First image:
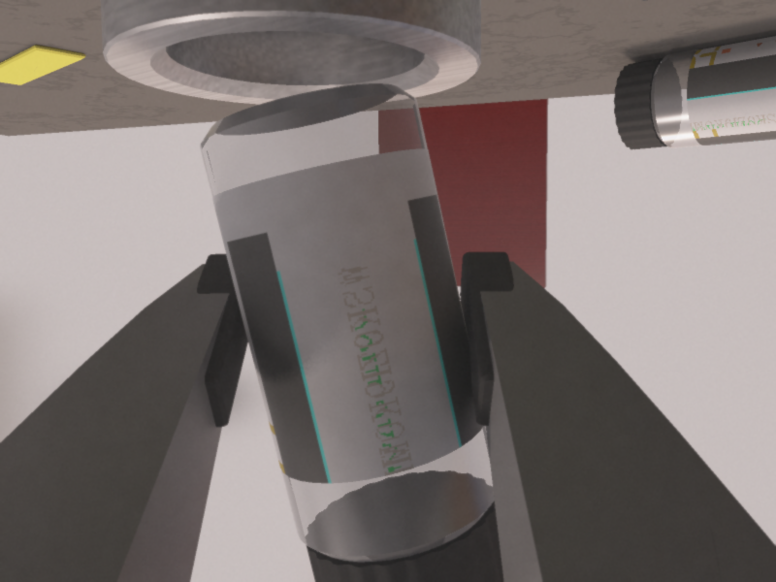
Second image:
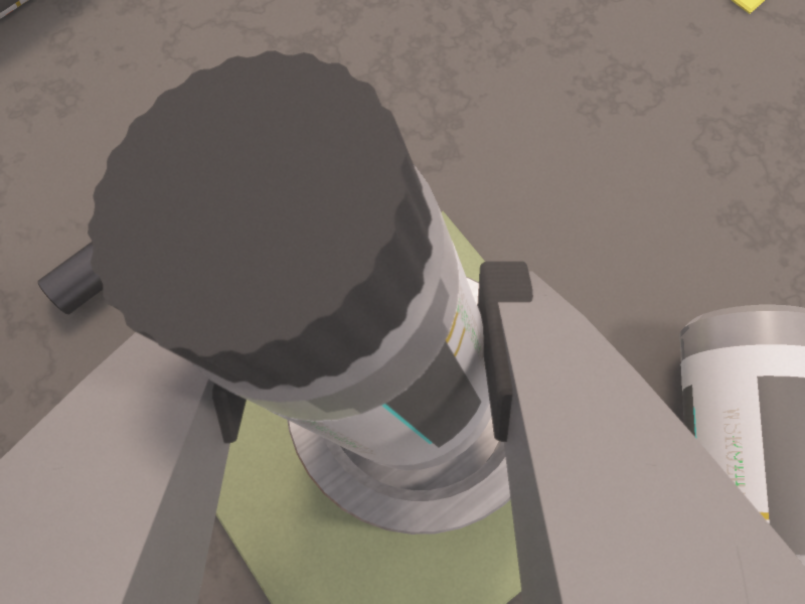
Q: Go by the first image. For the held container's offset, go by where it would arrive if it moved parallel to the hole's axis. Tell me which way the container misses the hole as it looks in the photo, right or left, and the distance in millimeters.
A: Right, 1 millimeter
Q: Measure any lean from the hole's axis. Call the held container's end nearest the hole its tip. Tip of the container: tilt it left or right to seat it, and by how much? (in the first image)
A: Right by 12.3°
